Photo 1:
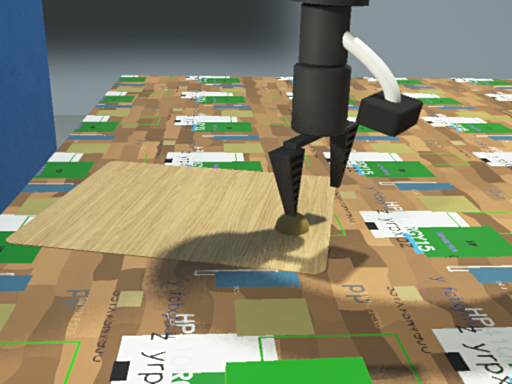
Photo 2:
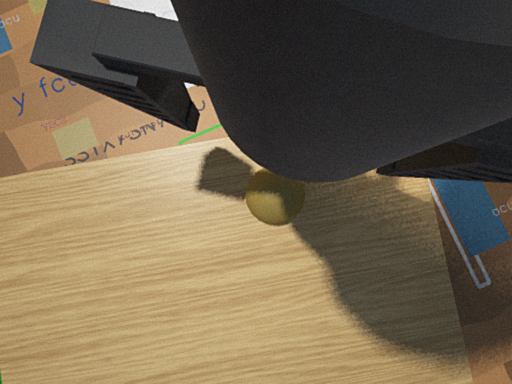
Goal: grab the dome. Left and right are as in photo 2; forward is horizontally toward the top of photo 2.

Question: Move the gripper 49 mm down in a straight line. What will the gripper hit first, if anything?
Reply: The table
